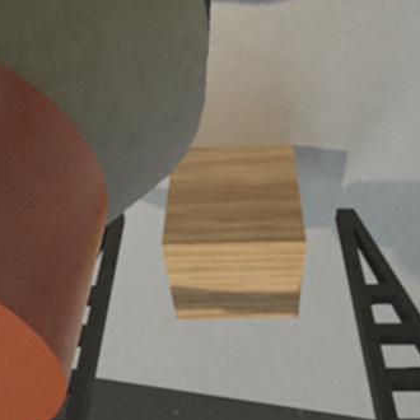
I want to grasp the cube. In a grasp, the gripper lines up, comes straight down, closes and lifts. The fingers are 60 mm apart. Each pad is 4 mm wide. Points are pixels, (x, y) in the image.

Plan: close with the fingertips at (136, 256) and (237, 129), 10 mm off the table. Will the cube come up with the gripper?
No
